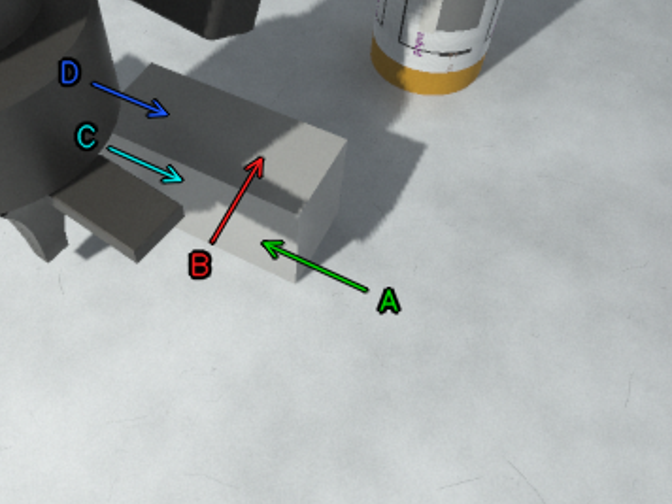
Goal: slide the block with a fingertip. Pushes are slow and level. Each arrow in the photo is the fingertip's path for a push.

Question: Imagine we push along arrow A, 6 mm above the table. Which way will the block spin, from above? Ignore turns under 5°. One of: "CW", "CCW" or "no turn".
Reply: CW
